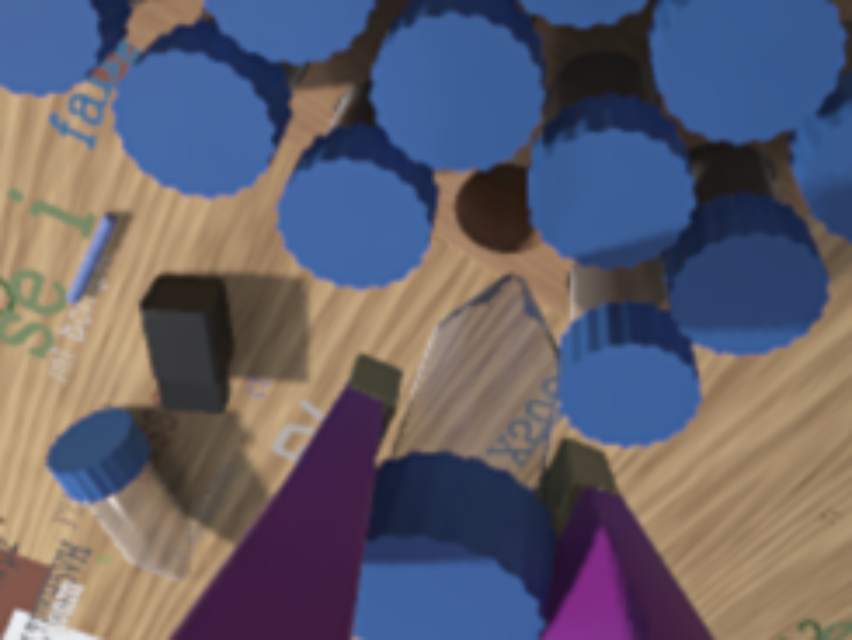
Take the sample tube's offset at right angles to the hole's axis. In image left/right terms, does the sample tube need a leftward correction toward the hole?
Yes

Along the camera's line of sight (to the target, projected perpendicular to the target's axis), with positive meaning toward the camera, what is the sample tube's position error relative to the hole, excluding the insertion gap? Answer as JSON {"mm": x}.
{"mm": 7}

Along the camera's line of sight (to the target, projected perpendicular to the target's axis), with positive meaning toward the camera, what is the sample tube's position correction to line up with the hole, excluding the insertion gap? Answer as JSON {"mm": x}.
{"mm": -7}

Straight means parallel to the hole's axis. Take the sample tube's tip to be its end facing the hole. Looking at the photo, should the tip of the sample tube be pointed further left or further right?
It should be pointed further left.
